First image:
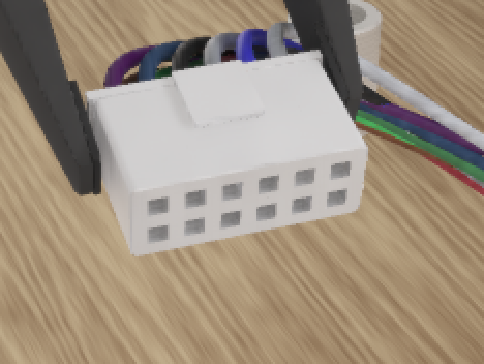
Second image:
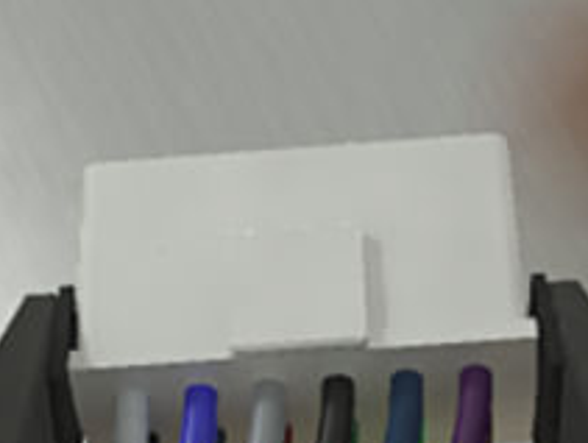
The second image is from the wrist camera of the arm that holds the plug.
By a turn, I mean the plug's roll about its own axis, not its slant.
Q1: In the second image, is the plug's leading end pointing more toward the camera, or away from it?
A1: away

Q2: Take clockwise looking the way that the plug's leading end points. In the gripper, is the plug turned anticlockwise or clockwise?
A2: anticlockwise

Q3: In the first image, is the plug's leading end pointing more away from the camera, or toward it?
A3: toward
